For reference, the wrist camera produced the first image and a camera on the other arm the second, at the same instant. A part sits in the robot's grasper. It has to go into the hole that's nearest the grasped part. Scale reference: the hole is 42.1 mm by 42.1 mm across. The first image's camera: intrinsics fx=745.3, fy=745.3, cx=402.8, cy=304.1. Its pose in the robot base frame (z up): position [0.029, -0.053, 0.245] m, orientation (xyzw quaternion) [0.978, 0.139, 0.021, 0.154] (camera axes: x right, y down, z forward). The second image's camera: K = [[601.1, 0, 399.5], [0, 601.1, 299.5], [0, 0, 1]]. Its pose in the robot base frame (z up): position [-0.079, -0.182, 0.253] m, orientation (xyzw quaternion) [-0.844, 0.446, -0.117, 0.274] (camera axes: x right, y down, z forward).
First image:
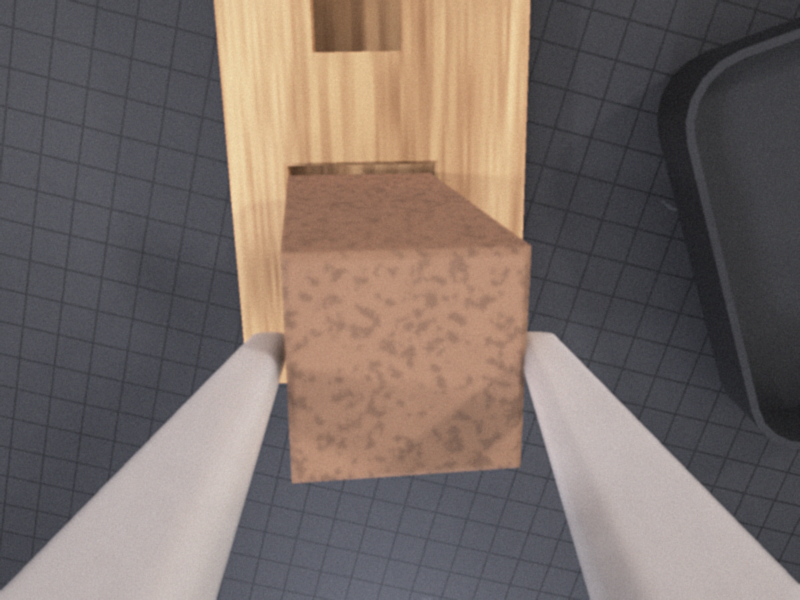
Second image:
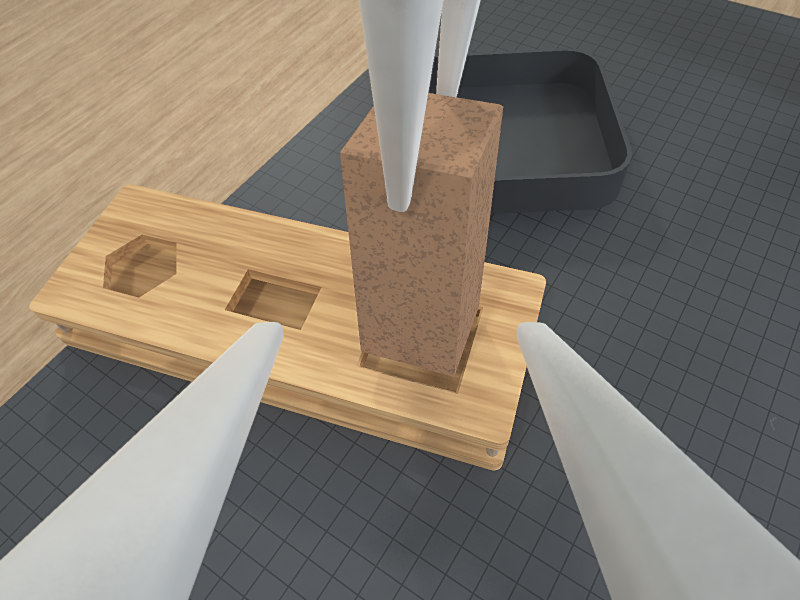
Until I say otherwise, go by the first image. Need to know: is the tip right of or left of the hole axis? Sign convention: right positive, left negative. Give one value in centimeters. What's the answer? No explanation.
-0.03

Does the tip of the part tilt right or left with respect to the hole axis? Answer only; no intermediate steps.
left

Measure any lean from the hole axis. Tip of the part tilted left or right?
Left

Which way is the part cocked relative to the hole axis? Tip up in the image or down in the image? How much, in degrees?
1 deg down

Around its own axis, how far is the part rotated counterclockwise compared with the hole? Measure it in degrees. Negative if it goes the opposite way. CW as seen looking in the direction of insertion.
-1
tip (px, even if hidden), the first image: (361, 243)
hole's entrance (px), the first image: (363, 237)
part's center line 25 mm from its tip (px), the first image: (368, 264)
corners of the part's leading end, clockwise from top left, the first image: (292, 179), (425, 176), (424, 302), (298, 308)
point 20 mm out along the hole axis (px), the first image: (359, 254)
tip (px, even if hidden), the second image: (421, 329)
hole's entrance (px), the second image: (421, 336)
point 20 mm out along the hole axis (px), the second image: (420, 310)
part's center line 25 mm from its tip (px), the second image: (422, 289)
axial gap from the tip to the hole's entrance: 0.58 cm
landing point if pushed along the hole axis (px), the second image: (422, 336)
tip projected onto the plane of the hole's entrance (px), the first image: (362, 238)

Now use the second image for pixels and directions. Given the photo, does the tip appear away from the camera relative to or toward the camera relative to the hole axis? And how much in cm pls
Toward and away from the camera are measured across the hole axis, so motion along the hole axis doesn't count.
0.04 cm toward
